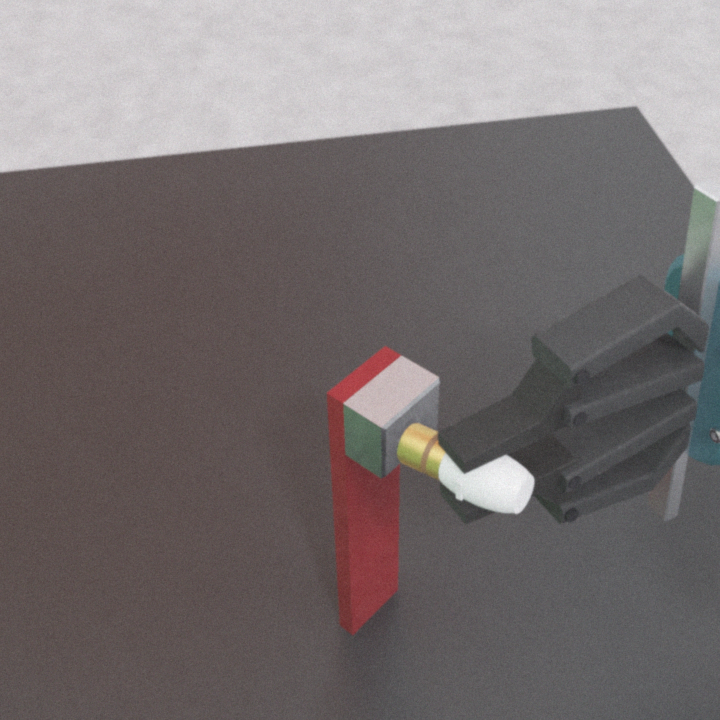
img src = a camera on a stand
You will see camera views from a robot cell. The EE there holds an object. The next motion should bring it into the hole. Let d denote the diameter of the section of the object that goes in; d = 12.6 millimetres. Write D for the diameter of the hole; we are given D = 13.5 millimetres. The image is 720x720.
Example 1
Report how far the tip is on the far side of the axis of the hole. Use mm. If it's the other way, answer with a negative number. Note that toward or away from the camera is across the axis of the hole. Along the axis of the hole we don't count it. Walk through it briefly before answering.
Tip at [408, 442], hole at [408, 433]
Gap along the axis ≈ 28.5 mm
Pushed straight in, it lands at [337, 397]
Its miss has a component of 79.3 px nearer to the camera
Scale that way ≈ 1.36 px/mm
Offset = 79.3 / 1.36 = 58.3 mm
So: -58.3
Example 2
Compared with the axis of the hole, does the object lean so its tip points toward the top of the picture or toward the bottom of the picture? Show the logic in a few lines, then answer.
Tip at [408, 442]
30 mm back along its center line: [497, 482]
If it were straight, that would be at [491, 494]
The difference has a component of 13.3 px toward the top of the picture
At about 3.59 px/mm, that's 13.3 / 3.59 = 3.7 mm
Its tail end leans asin(3.7 / 30) = 7° that way, so its tip points toward the bottom of the picture
So: down
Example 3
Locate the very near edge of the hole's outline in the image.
[401, 429]
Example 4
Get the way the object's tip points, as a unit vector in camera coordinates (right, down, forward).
[-0.80, -0.33, 0.49]
